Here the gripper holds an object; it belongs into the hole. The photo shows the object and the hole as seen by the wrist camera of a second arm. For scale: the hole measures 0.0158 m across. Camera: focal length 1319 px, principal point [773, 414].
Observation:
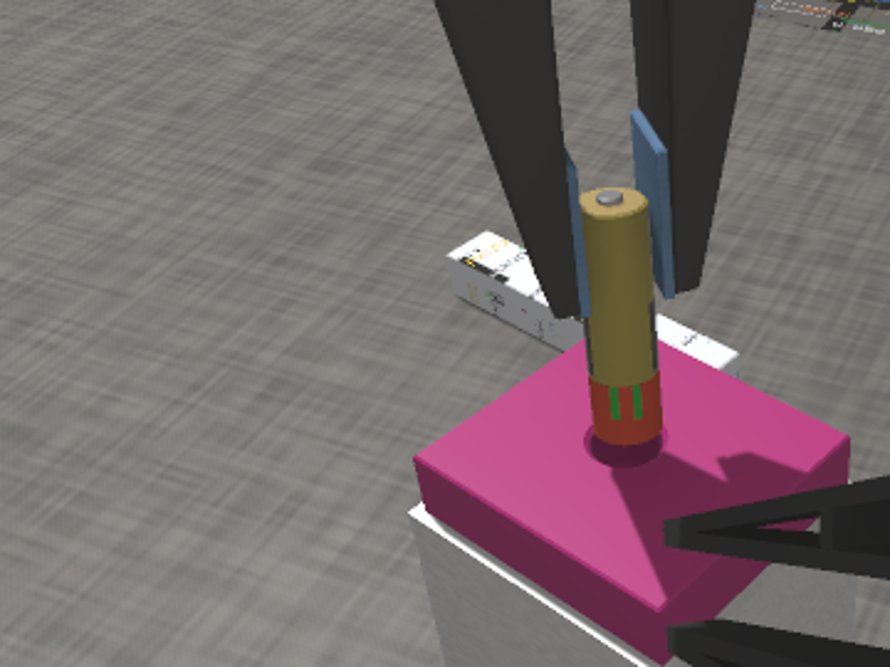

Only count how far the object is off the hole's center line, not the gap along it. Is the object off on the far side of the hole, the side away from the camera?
No
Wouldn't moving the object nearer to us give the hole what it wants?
No
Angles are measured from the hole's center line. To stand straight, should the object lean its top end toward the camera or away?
toward
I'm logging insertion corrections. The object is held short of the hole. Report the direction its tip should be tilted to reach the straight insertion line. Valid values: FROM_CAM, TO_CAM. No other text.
FROM_CAM
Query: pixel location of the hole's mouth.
[626, 439]
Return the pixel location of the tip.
[628, 427]
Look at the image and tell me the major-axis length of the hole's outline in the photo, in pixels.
74
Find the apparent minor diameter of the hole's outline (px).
49
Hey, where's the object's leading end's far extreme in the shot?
[626, 409]
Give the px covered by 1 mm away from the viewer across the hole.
3.1
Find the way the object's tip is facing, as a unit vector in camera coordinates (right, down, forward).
[0.01, 0.85, 0.53]
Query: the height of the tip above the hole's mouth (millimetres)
9
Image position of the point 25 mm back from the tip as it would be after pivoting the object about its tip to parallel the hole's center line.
[620, 331]
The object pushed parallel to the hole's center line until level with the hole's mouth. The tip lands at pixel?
[631, 459]
